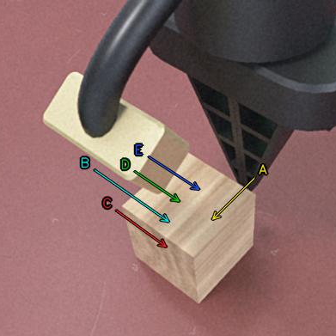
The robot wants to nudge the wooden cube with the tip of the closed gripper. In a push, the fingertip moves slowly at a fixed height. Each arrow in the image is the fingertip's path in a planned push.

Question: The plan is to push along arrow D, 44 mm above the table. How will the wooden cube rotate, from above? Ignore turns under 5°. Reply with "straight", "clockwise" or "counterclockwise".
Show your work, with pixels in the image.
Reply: The push goes from [134, 171] to [178, 201].
In the image, it goes mostly right.
The center of mass is at [192, 227]. Projected to the push's height, it's at [189, 207].
The push's line passes through the center of mass.
Pushing right, through the center of mass, slides it with almost no turn.
Answer: straight
